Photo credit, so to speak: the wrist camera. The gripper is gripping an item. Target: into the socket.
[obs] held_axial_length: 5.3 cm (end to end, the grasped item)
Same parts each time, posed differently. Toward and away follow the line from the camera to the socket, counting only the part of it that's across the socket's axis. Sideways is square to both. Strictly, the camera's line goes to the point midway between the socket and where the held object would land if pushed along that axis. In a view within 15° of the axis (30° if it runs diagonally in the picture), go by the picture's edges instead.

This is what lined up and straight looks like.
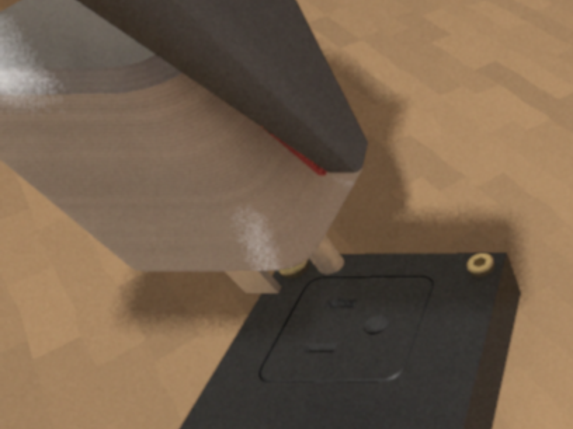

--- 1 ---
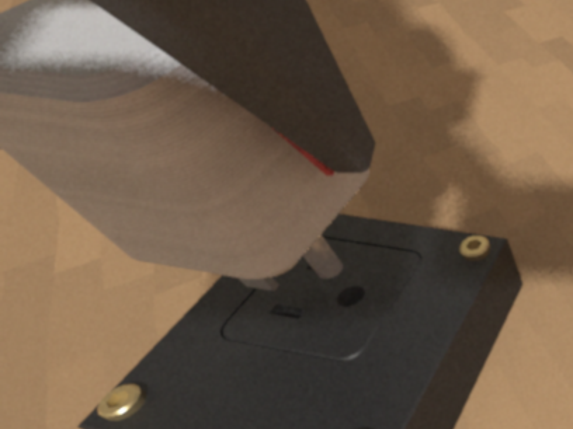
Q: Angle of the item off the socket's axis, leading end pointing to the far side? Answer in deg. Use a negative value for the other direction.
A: 0
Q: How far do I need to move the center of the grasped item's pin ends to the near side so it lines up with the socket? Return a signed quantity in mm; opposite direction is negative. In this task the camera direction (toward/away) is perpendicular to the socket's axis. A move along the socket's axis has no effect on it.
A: 0.0
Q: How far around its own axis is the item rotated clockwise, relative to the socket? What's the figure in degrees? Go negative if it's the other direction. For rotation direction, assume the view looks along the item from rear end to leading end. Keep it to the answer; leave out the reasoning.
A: 0

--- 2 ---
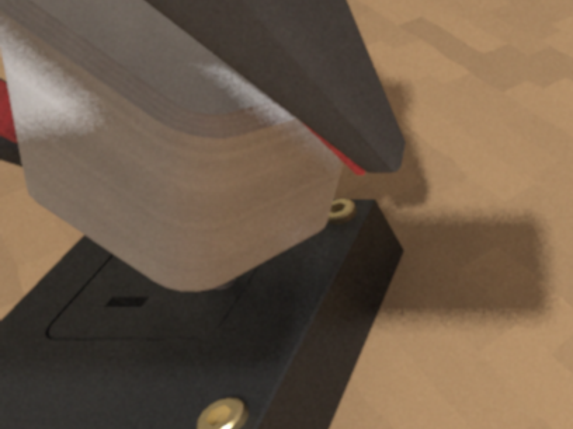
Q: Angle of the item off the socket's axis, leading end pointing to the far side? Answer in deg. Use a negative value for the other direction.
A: 24
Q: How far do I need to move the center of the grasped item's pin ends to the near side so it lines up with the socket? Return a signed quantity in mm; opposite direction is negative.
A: -5.4
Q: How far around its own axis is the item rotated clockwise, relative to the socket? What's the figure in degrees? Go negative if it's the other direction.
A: 22
